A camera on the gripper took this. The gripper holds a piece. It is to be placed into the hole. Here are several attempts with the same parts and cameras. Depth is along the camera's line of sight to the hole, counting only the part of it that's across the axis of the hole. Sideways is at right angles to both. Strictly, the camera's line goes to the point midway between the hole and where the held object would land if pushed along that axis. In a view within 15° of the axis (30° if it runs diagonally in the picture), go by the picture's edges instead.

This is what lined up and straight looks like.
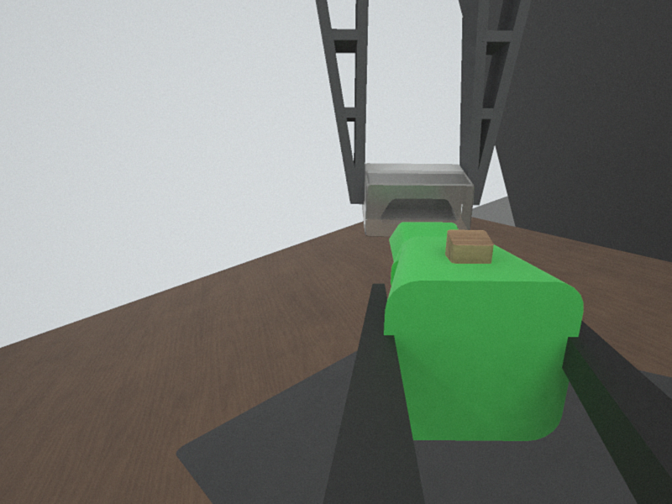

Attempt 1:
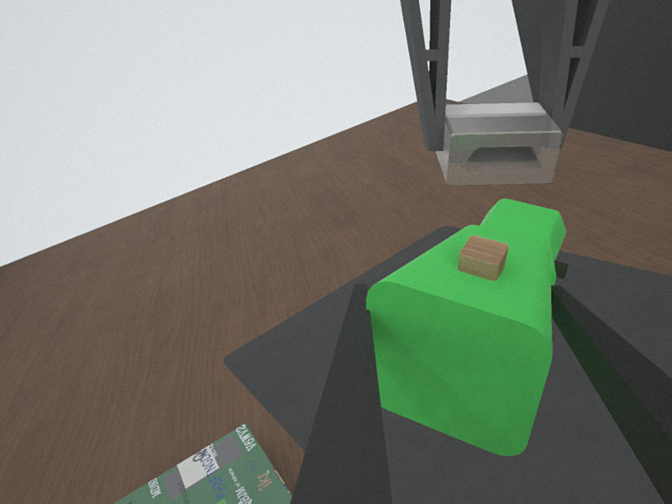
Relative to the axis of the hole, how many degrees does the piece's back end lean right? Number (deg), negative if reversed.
-23.7

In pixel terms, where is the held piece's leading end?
[528, 213]

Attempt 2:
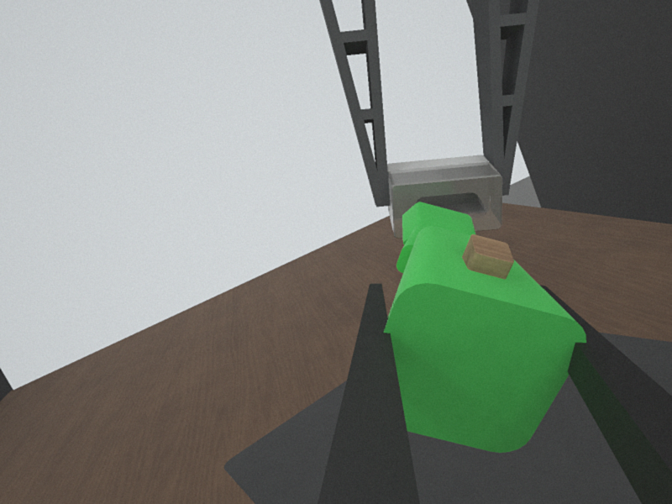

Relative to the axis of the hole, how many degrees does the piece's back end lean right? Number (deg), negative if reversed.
-6.8

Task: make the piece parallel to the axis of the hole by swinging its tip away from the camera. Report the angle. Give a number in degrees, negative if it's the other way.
2.9

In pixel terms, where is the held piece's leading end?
[440, 216]

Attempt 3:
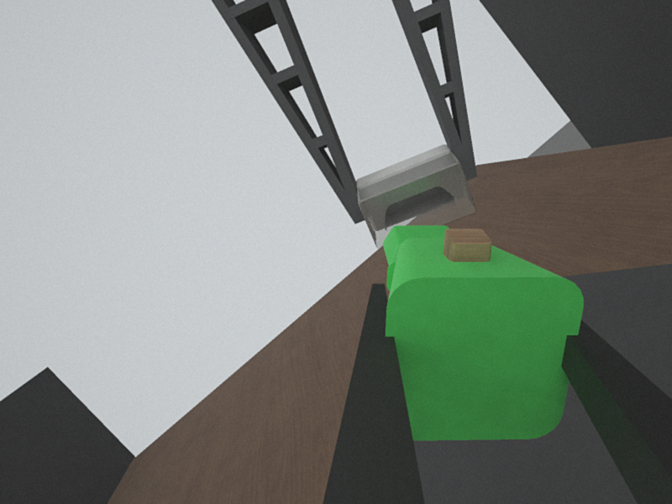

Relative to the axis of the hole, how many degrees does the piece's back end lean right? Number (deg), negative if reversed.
2.2

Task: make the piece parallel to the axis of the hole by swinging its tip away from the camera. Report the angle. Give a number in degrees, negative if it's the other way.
-0.5

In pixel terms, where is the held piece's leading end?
[419, 234]
